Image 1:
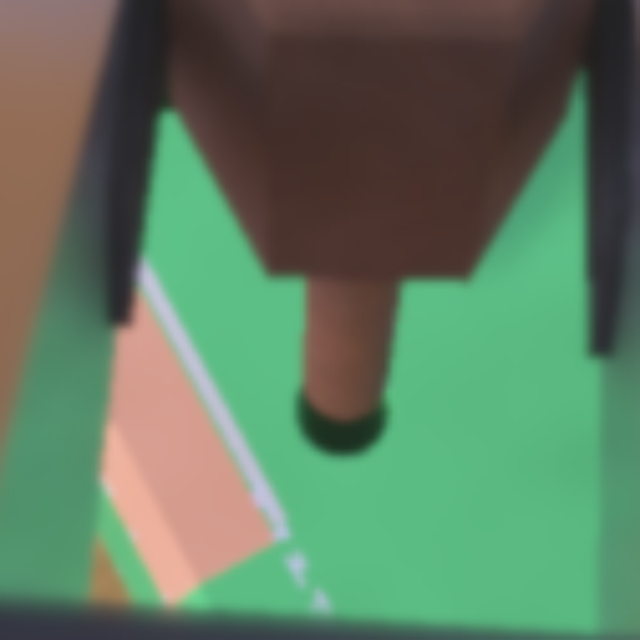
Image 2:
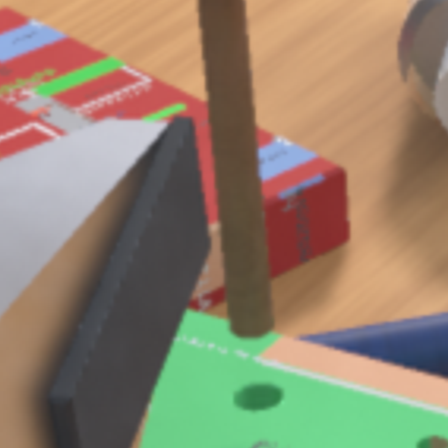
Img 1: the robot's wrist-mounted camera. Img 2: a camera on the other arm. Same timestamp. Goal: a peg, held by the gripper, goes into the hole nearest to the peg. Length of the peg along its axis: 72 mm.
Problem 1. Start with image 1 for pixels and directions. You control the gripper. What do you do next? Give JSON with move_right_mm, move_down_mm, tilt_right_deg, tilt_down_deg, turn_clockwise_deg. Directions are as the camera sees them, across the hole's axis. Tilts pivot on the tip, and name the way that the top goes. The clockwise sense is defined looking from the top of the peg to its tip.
{"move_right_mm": 0.0, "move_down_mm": -0.1, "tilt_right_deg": 0, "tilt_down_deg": 0, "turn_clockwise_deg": 0}
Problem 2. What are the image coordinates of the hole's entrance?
[343, 409]
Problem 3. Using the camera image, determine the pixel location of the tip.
[345, 376]
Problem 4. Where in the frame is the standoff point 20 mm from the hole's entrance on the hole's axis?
[349, 312]
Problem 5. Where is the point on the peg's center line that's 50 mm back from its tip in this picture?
[376, 53]
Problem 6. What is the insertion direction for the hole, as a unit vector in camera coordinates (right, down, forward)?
[-0.02, 0.38, 0.92]
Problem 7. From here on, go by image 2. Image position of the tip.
[252, 329]
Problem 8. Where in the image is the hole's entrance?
[258, 396]
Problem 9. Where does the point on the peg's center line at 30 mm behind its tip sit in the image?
[226, 61]
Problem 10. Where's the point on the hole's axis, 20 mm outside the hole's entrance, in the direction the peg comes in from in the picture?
[243, 224]
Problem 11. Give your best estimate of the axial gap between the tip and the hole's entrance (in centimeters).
0.8 cm
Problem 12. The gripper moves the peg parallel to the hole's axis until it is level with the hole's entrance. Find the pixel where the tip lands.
[257, 395]
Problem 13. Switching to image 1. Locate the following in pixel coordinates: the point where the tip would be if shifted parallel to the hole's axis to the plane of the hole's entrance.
[343, 412]
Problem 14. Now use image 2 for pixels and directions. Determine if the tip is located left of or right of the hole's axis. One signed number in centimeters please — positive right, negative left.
0.0
